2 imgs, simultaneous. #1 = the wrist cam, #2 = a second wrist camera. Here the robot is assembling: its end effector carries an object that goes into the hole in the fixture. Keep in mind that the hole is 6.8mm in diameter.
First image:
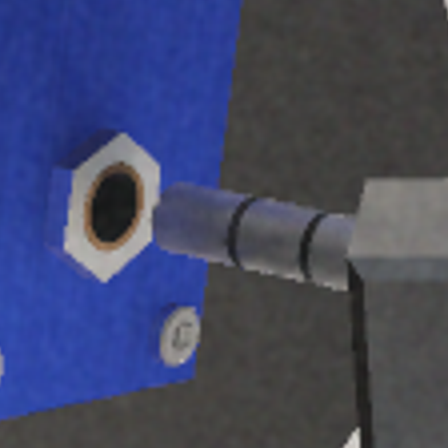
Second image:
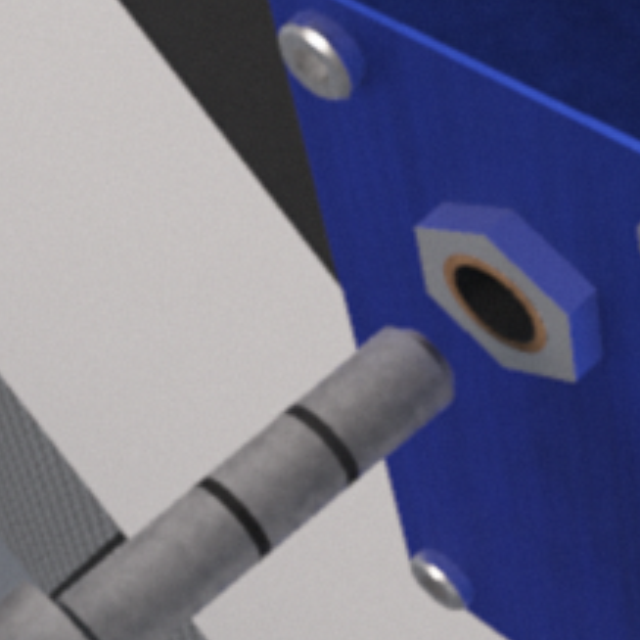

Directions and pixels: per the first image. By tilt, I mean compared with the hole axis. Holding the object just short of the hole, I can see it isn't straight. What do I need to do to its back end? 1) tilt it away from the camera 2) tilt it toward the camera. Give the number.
2
